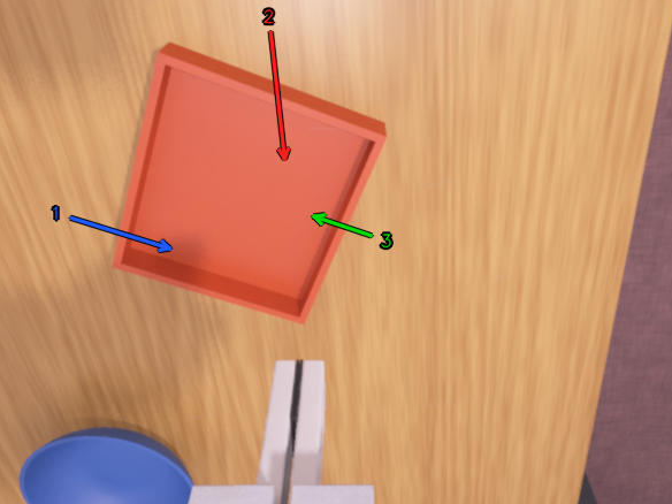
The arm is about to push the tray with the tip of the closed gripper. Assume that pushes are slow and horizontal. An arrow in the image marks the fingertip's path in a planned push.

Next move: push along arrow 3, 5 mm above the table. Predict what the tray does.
It slides along with almost no turn.
